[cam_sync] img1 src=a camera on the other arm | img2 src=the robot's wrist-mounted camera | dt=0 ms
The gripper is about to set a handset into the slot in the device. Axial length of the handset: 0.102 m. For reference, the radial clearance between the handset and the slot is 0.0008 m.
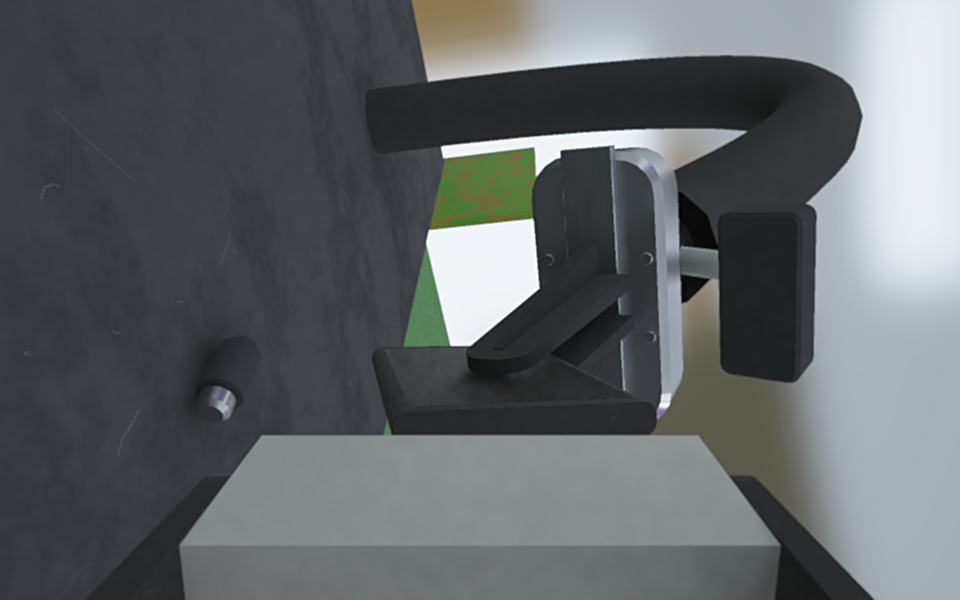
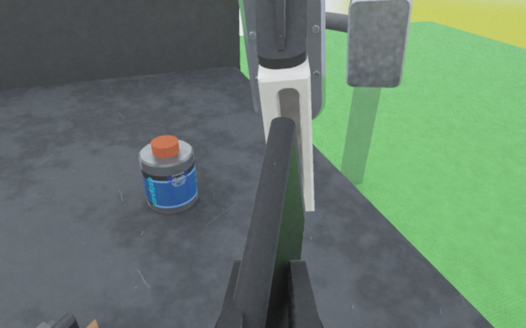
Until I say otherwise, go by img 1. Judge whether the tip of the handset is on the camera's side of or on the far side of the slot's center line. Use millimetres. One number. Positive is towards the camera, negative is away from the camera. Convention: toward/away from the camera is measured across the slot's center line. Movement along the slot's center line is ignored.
-1.6
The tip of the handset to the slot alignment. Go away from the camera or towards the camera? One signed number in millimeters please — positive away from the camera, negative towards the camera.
-1.6
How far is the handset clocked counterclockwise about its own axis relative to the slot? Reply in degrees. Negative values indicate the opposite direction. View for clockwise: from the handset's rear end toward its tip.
1.3
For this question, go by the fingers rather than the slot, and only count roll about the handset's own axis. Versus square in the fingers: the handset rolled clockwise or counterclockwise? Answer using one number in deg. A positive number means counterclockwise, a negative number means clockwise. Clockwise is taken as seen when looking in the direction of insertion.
8.2
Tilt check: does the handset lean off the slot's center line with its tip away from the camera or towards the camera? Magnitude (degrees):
Towards, 7.6°
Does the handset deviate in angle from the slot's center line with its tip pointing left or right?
Right
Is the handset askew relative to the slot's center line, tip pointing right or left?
Right
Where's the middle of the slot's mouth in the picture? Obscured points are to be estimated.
(494, 479)
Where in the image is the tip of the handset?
(530, 425)
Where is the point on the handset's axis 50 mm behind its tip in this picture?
(484, 383)
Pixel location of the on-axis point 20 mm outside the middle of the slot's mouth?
(492, 434)
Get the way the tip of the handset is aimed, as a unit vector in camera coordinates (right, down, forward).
[0.20, 0.07, -0.98]
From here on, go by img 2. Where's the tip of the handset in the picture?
(290, 173)
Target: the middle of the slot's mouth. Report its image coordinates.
(291, 150)
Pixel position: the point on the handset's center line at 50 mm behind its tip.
(272, 299)
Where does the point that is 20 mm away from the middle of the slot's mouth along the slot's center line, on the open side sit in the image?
(293, 178)
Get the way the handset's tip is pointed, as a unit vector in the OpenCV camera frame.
[0.16, -0.78, 0.61]
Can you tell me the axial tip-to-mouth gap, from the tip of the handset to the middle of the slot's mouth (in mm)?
26.8 mm
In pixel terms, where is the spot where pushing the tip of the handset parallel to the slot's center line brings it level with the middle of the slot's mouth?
(289, 135)
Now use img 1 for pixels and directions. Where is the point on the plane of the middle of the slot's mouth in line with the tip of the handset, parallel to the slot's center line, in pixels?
(540, 482)
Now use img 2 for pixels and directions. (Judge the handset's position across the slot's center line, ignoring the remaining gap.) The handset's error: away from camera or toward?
Toward the camera.
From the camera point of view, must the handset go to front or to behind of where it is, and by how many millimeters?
To behind, 8.8 mm
